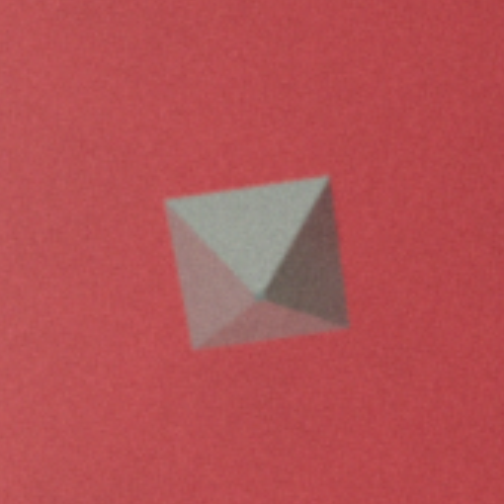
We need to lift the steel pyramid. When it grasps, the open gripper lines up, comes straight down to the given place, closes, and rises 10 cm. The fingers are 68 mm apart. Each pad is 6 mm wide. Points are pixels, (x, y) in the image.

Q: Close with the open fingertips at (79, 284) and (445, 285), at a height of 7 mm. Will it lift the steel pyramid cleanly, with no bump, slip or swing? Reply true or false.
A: false
